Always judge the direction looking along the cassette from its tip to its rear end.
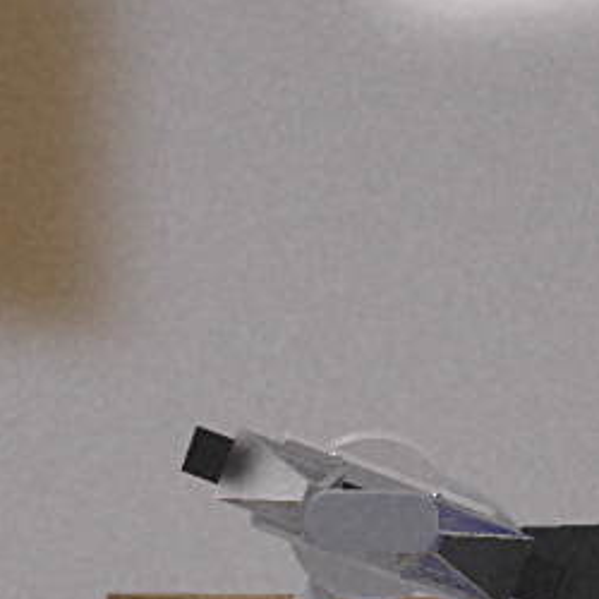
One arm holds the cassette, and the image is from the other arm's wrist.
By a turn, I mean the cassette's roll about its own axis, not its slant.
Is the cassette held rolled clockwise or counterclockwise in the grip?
counterclockwise
